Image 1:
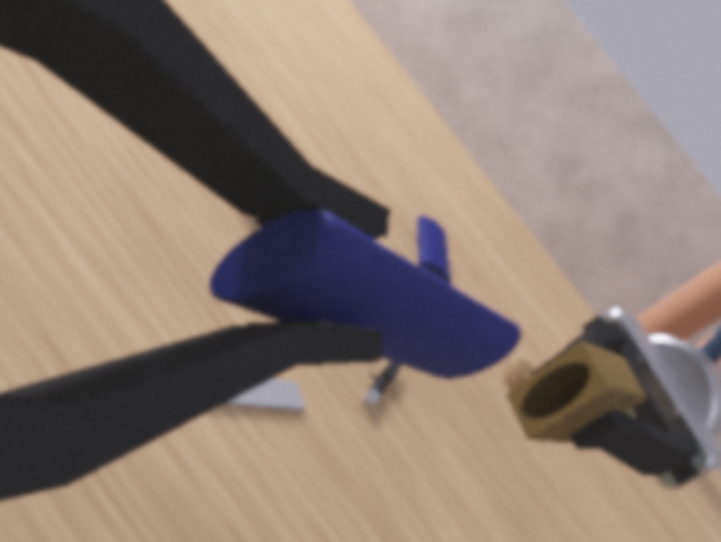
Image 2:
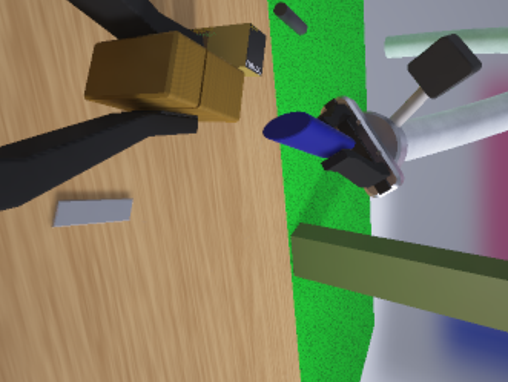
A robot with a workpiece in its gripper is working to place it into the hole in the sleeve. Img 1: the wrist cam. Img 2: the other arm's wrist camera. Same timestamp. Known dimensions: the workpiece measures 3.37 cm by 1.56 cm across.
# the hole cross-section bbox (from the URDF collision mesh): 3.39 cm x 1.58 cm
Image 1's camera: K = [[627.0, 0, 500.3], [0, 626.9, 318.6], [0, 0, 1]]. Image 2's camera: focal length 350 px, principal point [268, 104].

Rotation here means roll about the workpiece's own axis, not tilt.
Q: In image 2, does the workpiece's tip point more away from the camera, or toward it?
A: Toward

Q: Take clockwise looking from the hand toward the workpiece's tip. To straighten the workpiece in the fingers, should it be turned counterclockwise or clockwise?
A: Clockwise
